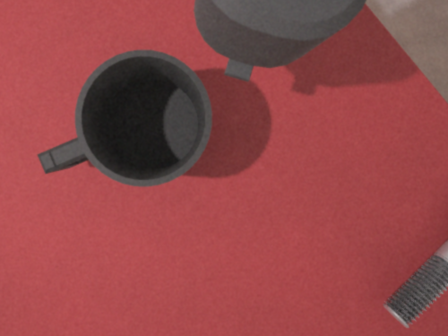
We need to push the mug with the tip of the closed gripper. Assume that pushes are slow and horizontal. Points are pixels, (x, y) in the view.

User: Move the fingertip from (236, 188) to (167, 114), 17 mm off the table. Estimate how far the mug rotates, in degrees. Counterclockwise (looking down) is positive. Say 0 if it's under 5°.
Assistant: 33
